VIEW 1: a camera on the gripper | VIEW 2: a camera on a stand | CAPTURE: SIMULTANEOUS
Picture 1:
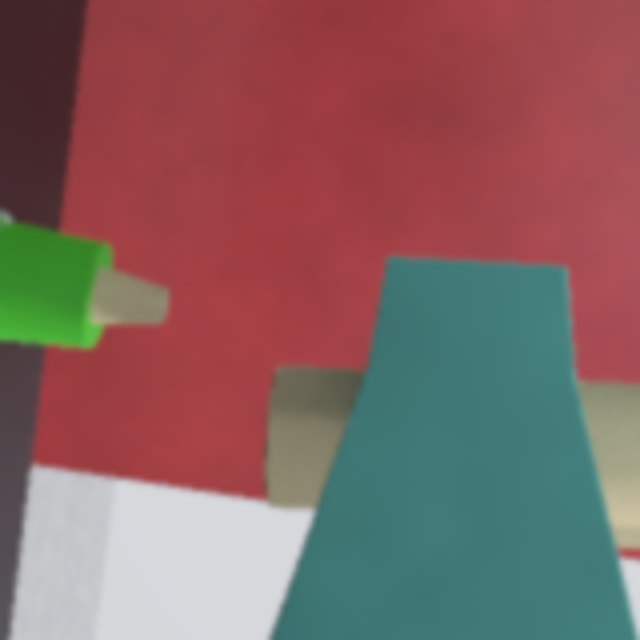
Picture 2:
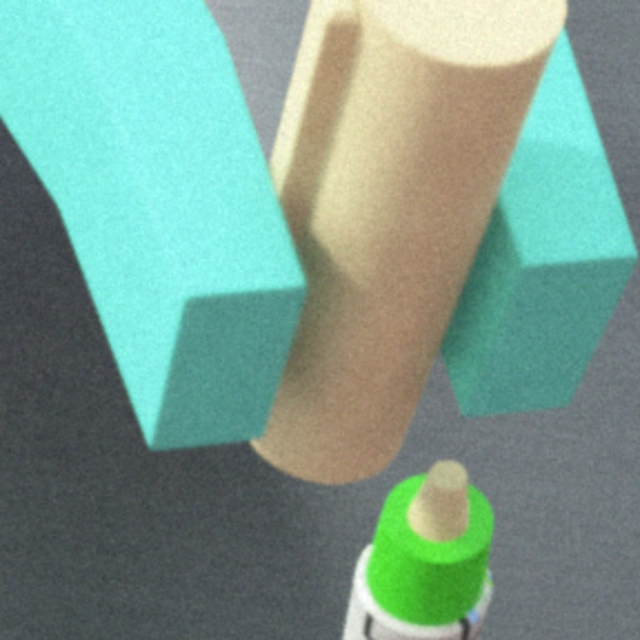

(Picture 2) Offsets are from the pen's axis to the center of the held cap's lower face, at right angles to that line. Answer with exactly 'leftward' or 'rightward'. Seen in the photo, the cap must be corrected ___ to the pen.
rightward
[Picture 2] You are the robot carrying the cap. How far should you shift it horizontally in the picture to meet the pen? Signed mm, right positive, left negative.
+12.2 mm
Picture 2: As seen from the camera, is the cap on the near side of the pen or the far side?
near
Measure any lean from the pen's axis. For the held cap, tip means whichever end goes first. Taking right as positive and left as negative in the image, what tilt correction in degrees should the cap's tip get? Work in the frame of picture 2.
6.2°
